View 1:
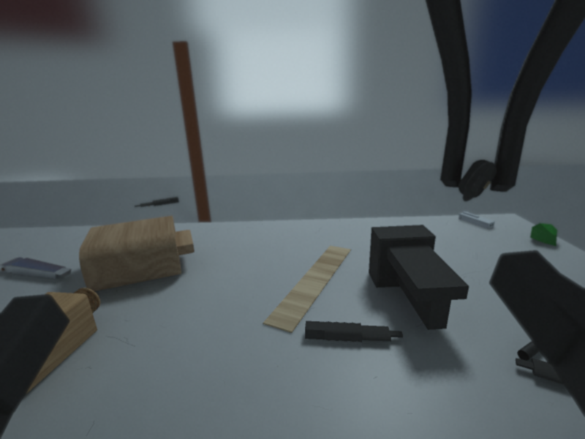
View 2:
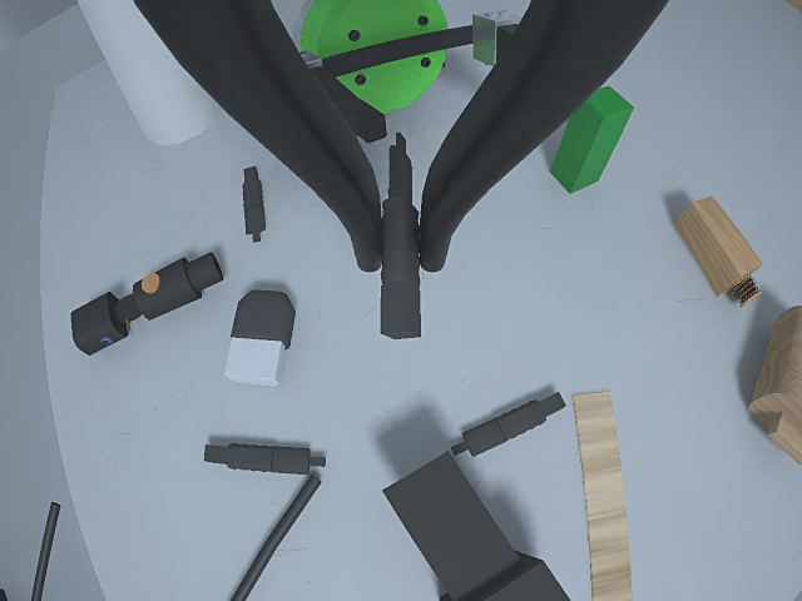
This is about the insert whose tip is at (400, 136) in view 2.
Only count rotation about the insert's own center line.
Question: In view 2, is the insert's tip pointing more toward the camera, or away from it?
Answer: Away
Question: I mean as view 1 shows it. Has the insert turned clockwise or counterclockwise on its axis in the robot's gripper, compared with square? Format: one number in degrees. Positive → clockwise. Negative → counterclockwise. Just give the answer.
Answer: 25
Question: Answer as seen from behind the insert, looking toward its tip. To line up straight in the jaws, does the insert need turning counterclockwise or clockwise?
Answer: Clockwise
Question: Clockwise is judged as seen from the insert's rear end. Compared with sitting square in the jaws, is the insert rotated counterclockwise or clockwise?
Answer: Counterclockwise
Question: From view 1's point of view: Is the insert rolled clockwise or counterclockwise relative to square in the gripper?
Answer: Clockwise
